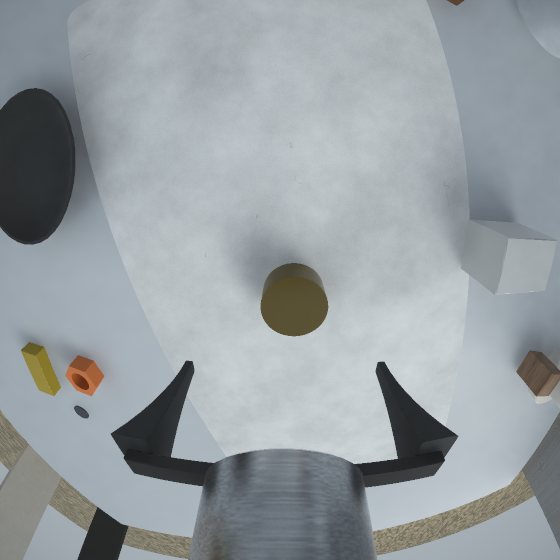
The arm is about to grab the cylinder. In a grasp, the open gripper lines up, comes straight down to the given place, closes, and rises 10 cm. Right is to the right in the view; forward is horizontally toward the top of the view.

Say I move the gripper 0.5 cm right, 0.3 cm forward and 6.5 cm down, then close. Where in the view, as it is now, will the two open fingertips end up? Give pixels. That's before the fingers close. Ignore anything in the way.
(221, 308) and (361, 308)

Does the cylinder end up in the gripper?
Yes

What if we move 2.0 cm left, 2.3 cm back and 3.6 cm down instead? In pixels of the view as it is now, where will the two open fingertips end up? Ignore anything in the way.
(186, 355) and (332, 359)

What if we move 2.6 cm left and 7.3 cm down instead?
(187, 306) and (321, 307)
